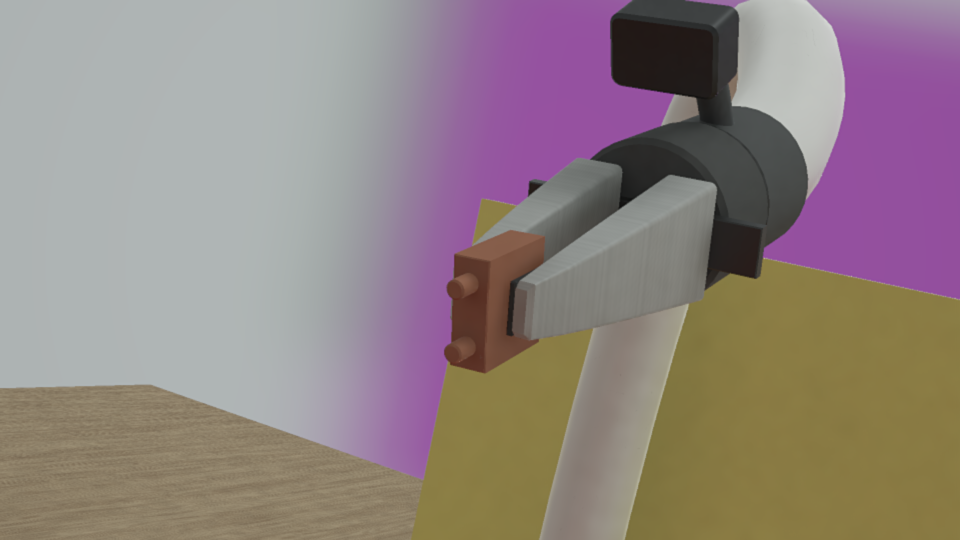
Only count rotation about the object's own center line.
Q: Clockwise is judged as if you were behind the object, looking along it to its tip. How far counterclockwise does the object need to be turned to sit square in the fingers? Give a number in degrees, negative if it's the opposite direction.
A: 1.7
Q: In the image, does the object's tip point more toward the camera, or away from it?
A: Toward
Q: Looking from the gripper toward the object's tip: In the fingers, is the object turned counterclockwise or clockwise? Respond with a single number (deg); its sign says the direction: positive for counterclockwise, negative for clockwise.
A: -1.7
